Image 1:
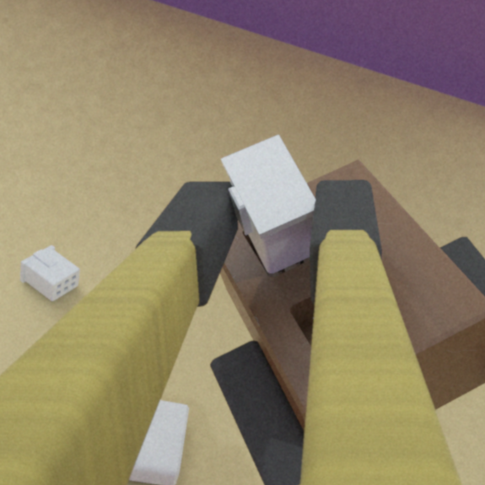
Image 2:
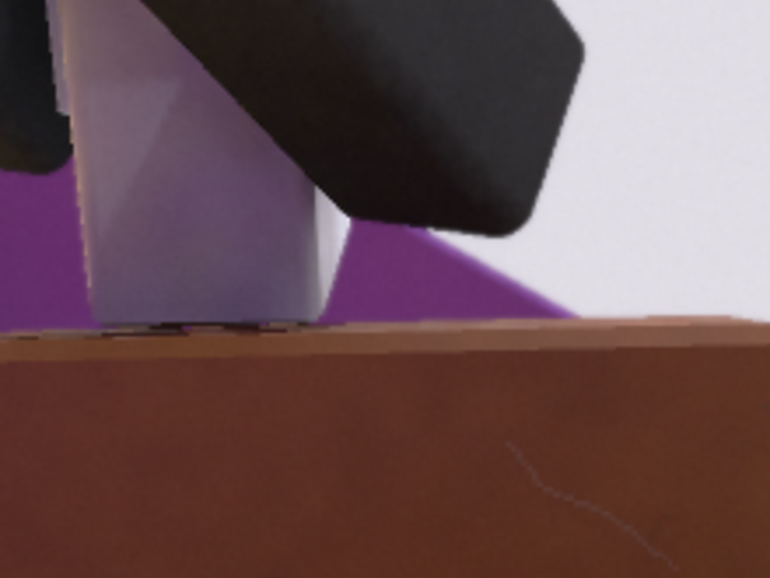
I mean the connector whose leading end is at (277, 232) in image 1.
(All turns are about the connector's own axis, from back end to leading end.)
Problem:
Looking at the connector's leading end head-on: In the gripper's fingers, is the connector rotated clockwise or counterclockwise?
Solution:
Clockwise

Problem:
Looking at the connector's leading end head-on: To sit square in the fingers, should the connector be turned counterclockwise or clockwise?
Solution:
Counterclockwise
